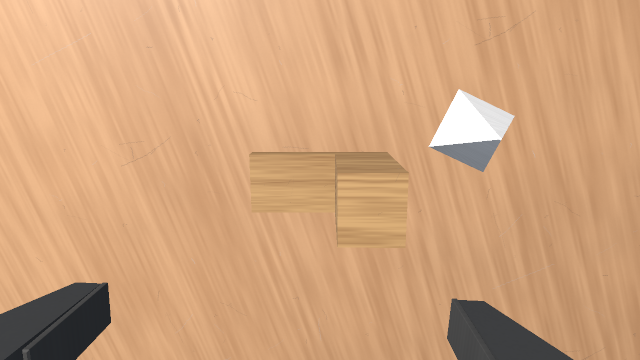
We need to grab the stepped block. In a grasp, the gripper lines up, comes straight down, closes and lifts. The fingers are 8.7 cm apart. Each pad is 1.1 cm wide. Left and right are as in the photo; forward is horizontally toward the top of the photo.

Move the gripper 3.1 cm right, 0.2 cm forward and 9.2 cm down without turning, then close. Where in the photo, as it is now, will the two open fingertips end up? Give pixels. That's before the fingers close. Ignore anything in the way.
[276, 200] and [455, 208]

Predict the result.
It's held firmly, and lifts cleanly.
